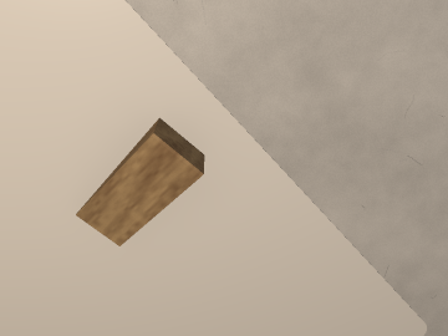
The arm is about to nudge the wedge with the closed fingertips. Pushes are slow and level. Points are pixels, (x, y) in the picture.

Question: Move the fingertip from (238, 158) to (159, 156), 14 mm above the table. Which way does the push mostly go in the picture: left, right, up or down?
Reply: left

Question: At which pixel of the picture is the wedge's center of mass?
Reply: (148, 178)

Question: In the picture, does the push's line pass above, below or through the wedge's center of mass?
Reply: Above it

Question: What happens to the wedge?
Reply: It slides, and turns counterclockwise by about 25° (seen from above).
